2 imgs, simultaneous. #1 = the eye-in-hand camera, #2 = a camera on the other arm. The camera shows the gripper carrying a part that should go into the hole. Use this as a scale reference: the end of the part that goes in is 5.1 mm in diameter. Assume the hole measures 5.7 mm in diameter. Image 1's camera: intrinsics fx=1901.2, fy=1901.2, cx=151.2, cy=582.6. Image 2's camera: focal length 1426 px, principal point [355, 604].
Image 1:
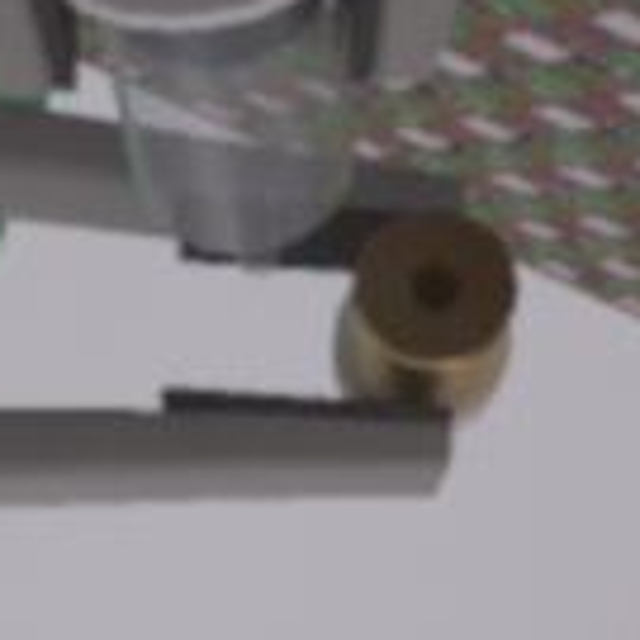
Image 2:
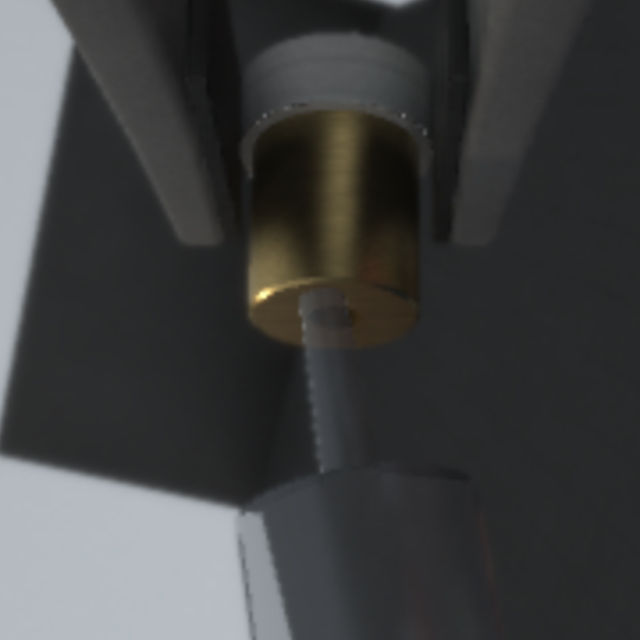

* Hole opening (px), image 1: [435, 286]
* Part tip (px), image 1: [258, 260]
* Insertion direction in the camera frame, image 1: [0.07, 0.17, 0.98]
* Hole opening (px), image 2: [334, 317]
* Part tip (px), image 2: [322, 299]
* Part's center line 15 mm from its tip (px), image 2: [346, 452]
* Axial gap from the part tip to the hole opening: 0.64 cm
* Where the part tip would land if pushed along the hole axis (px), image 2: [323, 233]
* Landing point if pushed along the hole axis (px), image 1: [259, 280]
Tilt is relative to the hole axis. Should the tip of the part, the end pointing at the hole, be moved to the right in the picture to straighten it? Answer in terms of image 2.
Yes
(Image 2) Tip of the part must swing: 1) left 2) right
2
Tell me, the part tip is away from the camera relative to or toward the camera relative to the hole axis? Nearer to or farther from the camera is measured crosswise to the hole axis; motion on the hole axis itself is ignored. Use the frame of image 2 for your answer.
Toward
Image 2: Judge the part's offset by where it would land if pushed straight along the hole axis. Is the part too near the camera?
Yes
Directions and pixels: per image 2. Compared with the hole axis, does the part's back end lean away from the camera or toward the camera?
Toward
